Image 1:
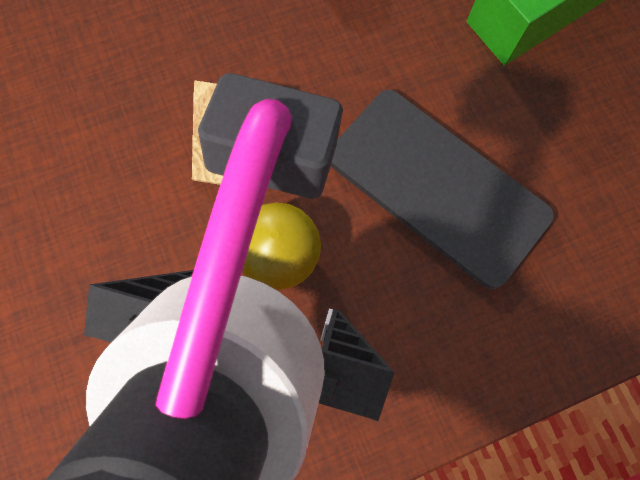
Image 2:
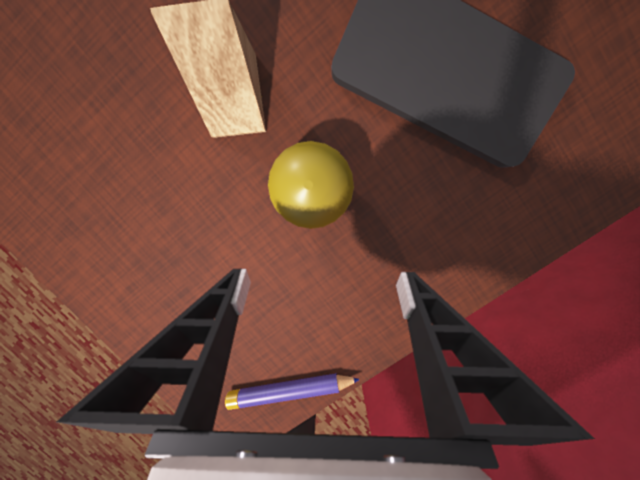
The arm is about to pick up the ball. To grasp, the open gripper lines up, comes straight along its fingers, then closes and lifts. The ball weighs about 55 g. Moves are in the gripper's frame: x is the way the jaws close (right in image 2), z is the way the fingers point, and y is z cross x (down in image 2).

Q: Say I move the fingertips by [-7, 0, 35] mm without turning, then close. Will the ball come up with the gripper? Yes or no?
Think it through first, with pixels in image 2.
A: Open fingertips: [251, 224] and [373, 226]
Their height above the table: 57 mm
Way in: clear.
Between the pads: nothing. They close 8 mm short of it.
Answer: No

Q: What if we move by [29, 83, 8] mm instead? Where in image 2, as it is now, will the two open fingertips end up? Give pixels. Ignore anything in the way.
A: [314, 333] and [408, 335]

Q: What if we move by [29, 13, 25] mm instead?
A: [313, 254] and [435, 256]
